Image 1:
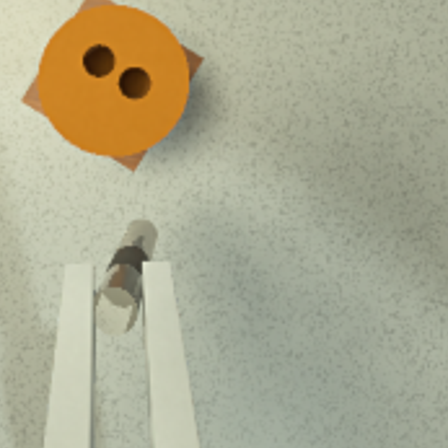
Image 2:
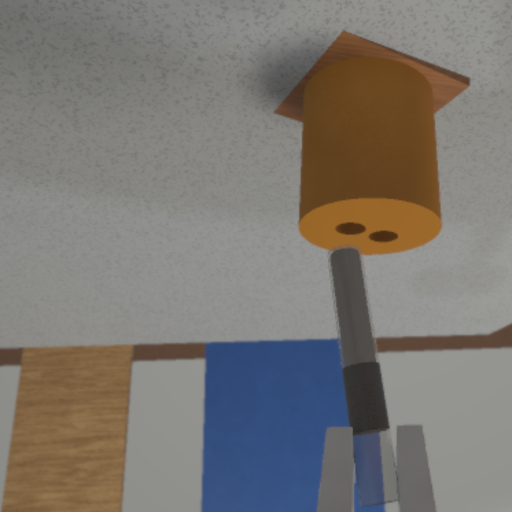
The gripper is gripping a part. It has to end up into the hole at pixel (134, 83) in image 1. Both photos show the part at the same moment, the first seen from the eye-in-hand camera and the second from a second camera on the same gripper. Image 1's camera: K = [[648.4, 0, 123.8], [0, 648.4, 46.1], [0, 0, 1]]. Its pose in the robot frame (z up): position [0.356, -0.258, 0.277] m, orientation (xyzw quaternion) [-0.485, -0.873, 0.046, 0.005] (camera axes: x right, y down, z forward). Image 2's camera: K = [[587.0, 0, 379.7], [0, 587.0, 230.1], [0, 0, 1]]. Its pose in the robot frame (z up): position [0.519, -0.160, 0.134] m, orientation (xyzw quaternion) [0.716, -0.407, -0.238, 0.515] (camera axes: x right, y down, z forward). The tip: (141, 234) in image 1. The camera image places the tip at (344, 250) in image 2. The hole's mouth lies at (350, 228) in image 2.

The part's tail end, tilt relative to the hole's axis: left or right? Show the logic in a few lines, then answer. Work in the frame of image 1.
Tip at (141, 234)
50 mm back along its center line: (121, 289)
If it were straight, that would be at (153, 289)
The difference has a component of 31.7 px left
At about 4.58 px/mm, that's 31.7 / 4.58 = 6.9 mm
Its tail end leans asin(6.9 / 50) = 8° that way, so its tip points right
Answer: Left

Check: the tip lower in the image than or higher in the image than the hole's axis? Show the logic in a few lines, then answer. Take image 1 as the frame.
Tip at (141, 234), hole at (134, 83)
Gap along the axis ≈ 25.6 mm
Pushed straight in, it lands at (138, 215)
Its miss has a component of 132.7 px down in the image
Scale that way ≈ 3.0 px/mm
Offset = 132.7 / 3.0 = 44.2 mm
Answer: Lower
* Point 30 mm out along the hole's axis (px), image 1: (138, 84)
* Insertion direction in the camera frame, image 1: [-0.02, 0.05, 1.00]
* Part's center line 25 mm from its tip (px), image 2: (357, 340)
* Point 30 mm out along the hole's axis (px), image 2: (350, 310)
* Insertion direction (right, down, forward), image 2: [-0.02, -0.92, 0.39]
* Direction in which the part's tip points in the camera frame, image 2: [-0.16, -0.91, 0.39]
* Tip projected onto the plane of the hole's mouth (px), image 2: (344, 168)

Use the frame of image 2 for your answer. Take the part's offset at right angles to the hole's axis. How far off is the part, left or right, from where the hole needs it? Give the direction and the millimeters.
2.0 mm left

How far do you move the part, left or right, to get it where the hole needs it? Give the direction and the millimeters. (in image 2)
2.0 mm right
